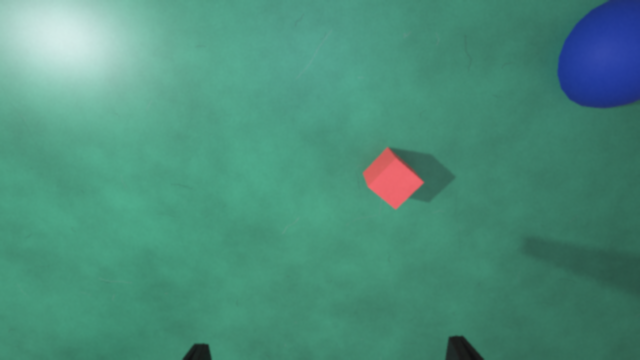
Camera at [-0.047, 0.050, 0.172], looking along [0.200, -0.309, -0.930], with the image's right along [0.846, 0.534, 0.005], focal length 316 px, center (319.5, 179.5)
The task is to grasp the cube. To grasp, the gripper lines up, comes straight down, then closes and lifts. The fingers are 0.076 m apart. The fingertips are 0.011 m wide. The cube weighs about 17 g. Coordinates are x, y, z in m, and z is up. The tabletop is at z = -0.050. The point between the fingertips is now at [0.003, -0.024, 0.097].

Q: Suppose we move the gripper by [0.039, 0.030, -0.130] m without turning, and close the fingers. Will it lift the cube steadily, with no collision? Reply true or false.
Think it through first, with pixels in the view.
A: Open fingertips: [339, 187] and [447, 183]
Their height above the table: 0.018 m
Way in: clear.
The fingers overlap it by 0.009 m from their tips.
Width at the pads: 0.036 m
Once gripped, the pads press on it about 15° from head-on.
Weight: about 17 g
Center of mass: [391, 177], 0.004 m horizontally from the middle of where it's gripped
The pads can hold that.
Answer: true
